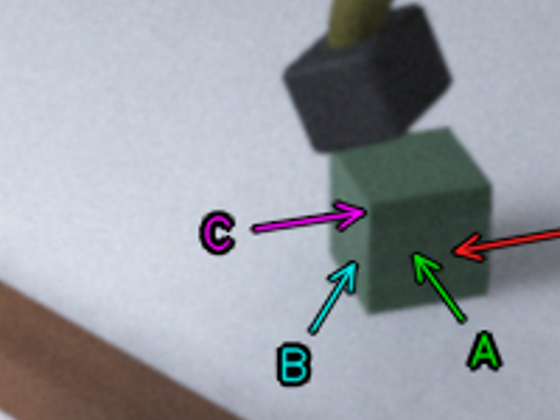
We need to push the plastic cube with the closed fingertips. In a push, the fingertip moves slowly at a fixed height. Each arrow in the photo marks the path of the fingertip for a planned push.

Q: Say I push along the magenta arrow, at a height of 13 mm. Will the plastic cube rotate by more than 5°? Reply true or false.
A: true
